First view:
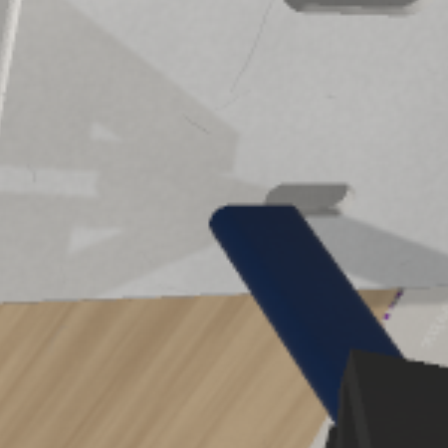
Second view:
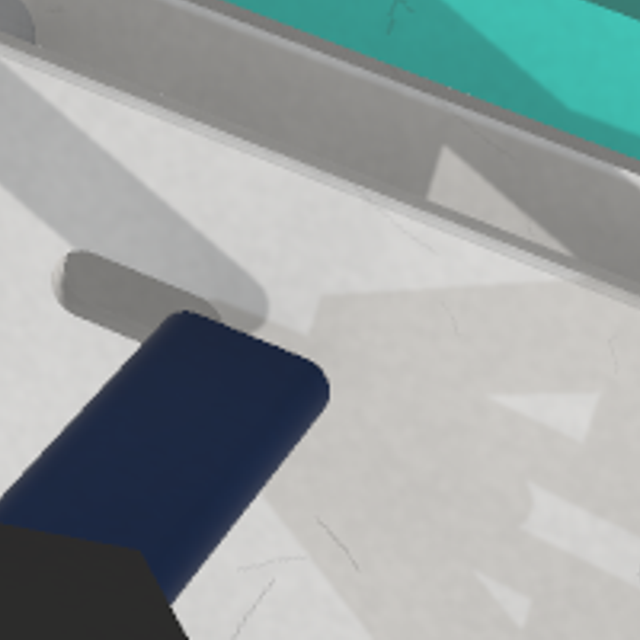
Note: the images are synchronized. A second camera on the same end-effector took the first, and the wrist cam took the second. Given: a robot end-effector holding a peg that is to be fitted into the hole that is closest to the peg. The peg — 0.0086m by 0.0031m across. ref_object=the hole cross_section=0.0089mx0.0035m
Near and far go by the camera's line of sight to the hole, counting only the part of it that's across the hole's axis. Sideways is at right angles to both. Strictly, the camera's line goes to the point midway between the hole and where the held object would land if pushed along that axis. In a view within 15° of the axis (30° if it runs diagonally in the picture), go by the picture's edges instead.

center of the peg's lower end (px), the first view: (254, 220)
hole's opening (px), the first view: (310, 200)
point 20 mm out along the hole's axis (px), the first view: (402, 325)
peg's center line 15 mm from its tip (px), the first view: (320, 315)
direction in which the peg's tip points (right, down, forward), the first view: [-0.40, -0.41, 0.82]
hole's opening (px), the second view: (137, 306)
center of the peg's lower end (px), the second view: (243, 364)
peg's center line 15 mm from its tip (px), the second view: (129, 498)
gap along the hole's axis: 2.3 mm
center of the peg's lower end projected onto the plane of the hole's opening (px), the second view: (259, 346)
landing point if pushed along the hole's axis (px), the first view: (245, 206)
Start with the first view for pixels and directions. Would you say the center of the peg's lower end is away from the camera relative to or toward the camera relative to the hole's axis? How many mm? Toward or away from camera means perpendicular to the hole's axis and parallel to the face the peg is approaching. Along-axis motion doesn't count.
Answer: toward, 3.7 mm
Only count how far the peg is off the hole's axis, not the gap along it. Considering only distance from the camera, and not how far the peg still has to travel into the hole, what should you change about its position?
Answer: Move it farther from the camera
